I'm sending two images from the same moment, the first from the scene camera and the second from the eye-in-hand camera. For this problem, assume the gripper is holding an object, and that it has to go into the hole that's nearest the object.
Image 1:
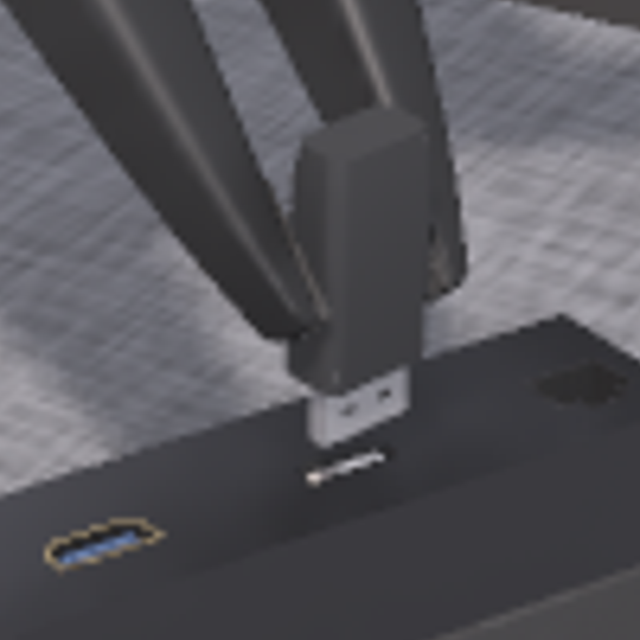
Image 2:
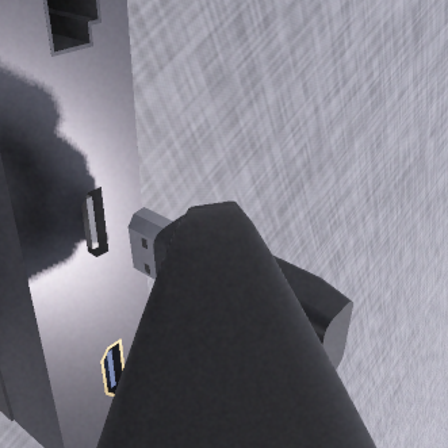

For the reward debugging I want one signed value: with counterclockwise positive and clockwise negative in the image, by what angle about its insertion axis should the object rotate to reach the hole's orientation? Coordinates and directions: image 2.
-5°
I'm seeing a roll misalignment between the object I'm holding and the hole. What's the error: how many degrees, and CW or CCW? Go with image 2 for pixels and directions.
5° CCW
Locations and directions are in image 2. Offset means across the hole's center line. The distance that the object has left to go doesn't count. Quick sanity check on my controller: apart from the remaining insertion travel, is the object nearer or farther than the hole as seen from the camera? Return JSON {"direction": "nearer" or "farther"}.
{"direction": "farther"}
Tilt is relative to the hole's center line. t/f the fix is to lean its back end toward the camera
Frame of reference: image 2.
true
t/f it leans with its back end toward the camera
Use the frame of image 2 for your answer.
false
